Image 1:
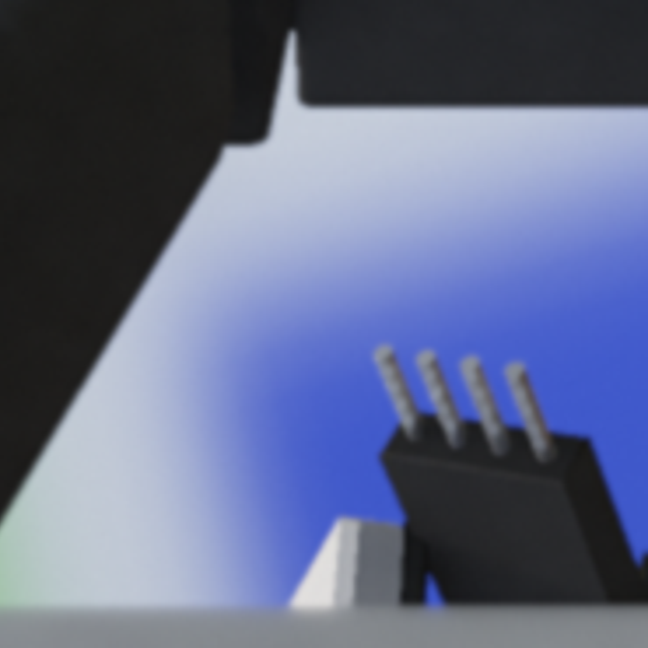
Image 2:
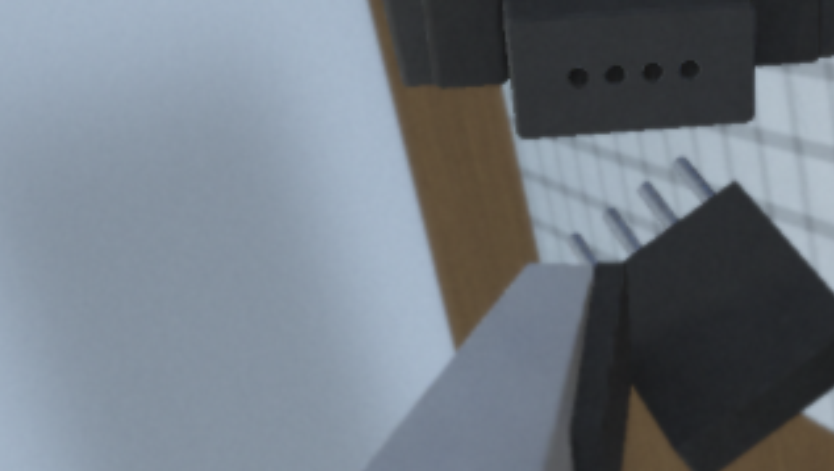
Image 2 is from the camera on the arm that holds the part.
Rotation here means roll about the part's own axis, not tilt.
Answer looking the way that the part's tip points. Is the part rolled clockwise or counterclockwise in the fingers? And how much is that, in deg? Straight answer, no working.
counterclockwise, 26 degrees
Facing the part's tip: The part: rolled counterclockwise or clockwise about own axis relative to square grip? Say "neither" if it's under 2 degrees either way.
clockwise
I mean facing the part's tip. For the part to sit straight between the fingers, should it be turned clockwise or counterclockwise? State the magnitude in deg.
counterclockwise, 26 degrees
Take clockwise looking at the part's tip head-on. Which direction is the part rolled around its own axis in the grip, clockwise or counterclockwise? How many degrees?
clockwise, 26 degrees
